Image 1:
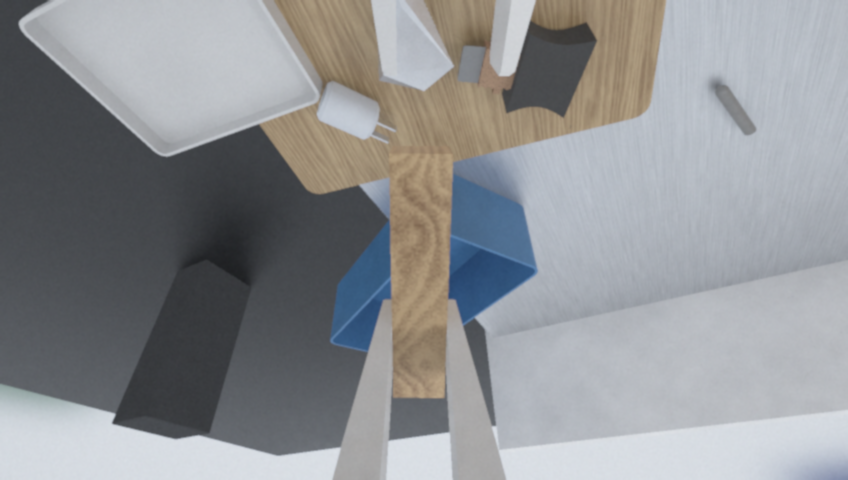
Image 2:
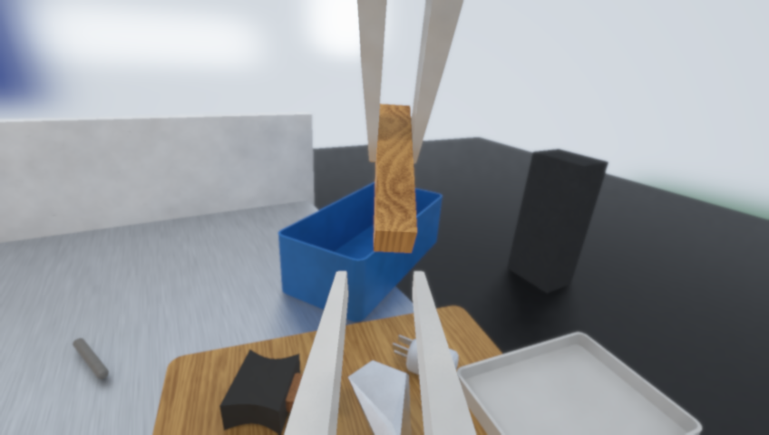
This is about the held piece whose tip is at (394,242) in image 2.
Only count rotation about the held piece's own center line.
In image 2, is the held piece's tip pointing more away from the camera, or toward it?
Toward
